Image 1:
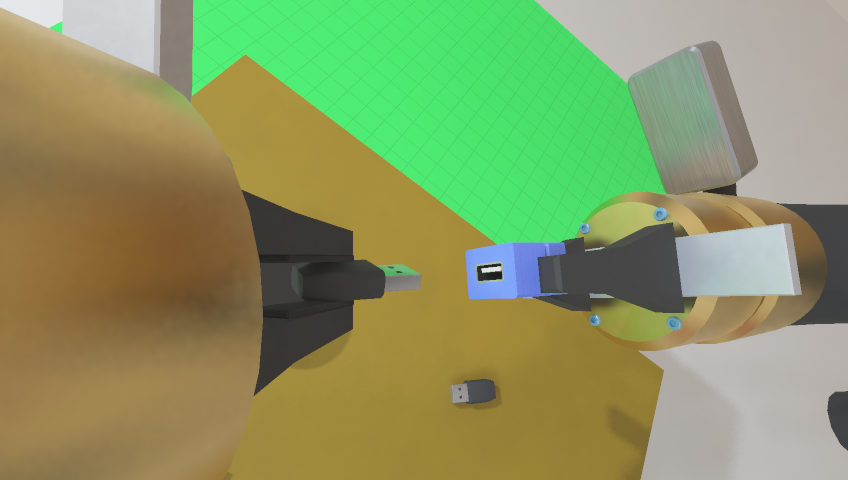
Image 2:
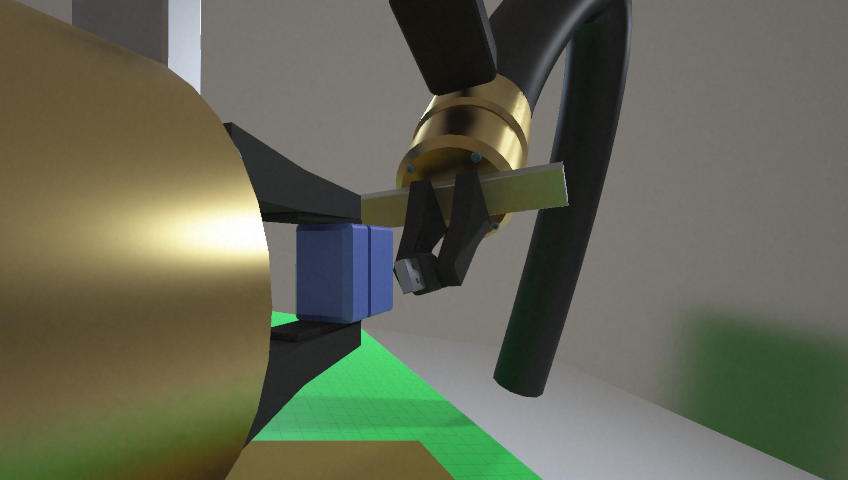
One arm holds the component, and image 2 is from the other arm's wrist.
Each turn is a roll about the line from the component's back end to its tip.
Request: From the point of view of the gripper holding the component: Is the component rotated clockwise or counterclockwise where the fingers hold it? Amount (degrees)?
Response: 14° clockwise
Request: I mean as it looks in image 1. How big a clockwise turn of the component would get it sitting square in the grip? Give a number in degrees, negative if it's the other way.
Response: -14
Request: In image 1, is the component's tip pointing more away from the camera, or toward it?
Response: Away
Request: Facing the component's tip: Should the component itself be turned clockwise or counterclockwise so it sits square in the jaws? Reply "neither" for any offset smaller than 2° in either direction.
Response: Clockwise
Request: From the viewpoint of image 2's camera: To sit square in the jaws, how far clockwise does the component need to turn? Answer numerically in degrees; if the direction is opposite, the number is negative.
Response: 14
